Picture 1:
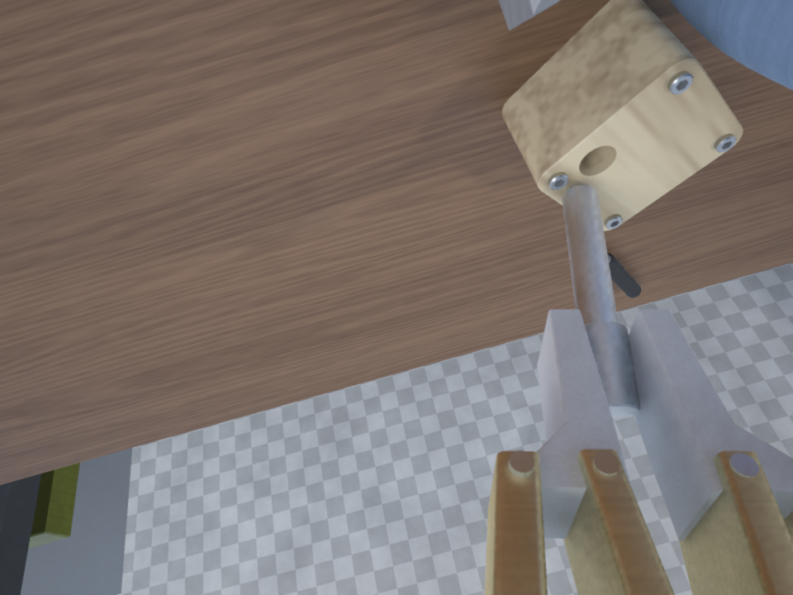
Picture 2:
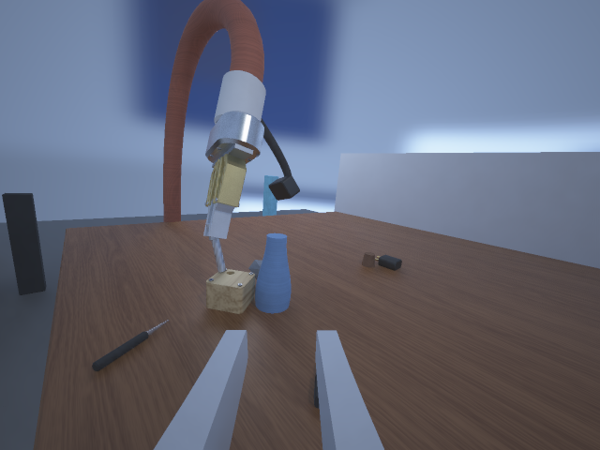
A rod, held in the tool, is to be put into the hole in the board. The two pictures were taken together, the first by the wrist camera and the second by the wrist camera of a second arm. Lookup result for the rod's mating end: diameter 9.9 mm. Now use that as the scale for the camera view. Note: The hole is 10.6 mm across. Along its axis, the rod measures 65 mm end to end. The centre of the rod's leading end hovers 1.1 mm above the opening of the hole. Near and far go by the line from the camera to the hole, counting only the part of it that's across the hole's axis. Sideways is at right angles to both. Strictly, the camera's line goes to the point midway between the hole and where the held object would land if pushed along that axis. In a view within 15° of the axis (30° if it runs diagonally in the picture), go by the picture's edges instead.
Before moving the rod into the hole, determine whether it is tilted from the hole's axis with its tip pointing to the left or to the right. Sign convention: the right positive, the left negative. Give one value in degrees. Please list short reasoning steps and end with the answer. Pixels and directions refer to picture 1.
Tip at (578, 191)
50 mm back along its center line: (601, 353)
If it were straight, that would be at (660, 335)
The difference has a component of 60.5 px to the left
At about 4.27 px/mm, that's 60.5 / 4.27 = 14.2 mm
Its back end leans asin(14.2 / 50) = 16° that way, so its tip points to the right
Final answer: 16

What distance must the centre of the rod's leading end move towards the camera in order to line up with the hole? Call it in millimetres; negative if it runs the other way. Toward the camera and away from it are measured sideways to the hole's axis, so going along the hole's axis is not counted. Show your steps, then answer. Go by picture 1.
Picture 1: tip at (578, 191), hole at (597, 161)
Picture 2: tip at (222, 272), hole at (230, 272)
Let g be the gap along the axis, d the offset away from picture 1's camera, and s the offset to the right in picture 1
s ≈ -8.2 mm
In picture 1 it looks 4.4 mm out along the axis: 0.78 g + 0.62 d + 0.02 s = 4.4
In picture 2 it looks 1.2 mm out along the axis: 0.92 g - 0.32 d - 0.25 s = 1.2
Solving: g = 1.1 mm, d = 5.9 mm
Final answer: 5.9
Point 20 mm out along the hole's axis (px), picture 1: (629, 212)
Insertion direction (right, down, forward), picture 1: [-0.21, -0.81, 0.54]
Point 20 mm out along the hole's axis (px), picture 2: (231, 258)
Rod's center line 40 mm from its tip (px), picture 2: (215, 242)
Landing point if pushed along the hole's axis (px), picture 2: (222, 272)
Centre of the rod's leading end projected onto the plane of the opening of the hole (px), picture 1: (577, 188)
